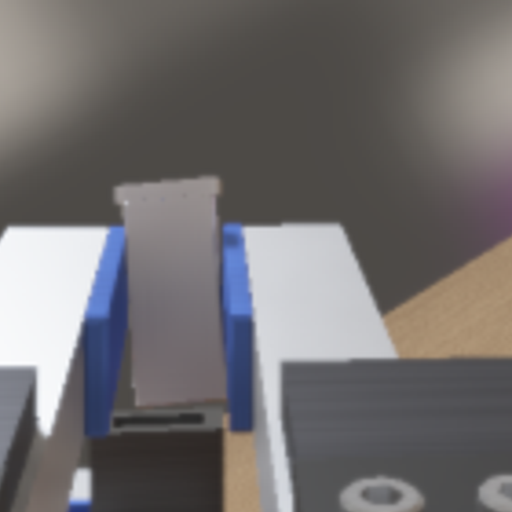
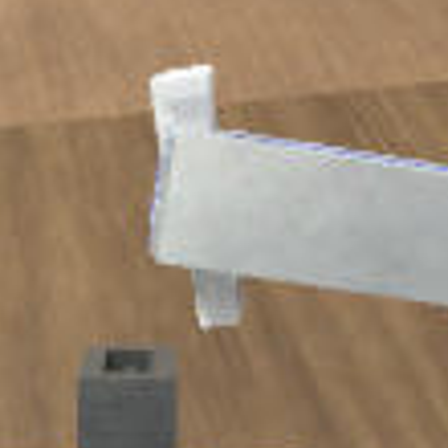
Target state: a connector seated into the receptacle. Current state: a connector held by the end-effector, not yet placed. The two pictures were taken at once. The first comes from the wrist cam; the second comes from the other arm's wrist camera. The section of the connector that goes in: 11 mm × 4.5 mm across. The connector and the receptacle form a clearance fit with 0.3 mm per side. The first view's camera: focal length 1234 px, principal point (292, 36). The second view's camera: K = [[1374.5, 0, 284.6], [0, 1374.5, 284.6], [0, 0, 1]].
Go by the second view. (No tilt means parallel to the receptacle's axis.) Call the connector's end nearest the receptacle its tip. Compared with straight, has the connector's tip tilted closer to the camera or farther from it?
Farther from the camera.
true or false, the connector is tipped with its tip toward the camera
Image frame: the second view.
false
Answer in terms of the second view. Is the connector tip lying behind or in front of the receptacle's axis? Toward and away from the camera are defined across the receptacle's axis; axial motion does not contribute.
Behind
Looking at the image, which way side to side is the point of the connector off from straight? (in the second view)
Right
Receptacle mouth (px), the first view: (158, 420)
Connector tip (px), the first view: (183, 402)
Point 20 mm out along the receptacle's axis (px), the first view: (156, 261)
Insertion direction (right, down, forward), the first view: [0.02, 1.00, -0.04]
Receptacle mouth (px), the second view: (128, 361)
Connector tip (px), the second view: (223, 312)
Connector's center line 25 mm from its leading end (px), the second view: (187, 84)
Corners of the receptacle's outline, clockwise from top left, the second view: (106, 350), (152, 350), (152, 373), (102, 373)
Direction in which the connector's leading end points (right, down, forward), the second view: [0.14, 0.96, 0.23]
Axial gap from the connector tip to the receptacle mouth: 4.6 mm
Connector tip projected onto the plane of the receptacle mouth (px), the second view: (223, 354)
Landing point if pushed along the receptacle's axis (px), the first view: (184, 442)
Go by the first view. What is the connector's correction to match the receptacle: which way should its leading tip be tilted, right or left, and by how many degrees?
Left, 3 degrees
